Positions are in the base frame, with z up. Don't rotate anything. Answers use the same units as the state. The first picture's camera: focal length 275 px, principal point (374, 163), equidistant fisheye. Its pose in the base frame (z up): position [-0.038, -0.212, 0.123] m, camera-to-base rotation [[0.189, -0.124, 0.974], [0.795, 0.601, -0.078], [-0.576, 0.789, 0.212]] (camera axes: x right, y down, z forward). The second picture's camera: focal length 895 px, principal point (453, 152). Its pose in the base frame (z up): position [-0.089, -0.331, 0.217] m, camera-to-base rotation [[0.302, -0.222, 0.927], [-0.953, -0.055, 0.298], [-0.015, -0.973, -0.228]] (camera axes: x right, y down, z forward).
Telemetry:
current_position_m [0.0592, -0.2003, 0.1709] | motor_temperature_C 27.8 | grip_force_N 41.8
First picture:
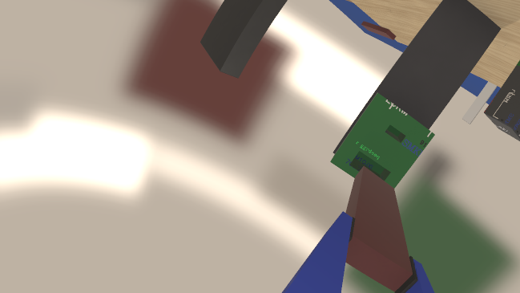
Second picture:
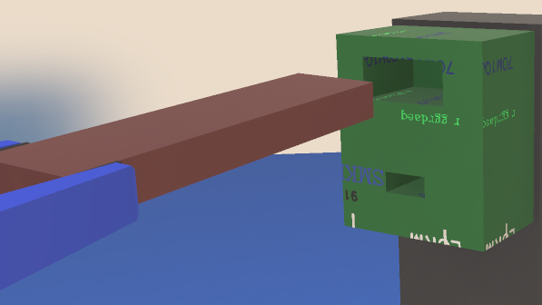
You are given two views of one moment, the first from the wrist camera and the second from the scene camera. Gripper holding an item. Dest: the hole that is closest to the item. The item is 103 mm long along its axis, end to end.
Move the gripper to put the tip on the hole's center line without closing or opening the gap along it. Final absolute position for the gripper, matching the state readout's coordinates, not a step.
[0.0583, -0.2042, 0.1713]
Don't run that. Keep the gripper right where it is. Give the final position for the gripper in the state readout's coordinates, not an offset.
[0.0592, -0.2003, 0.1709]
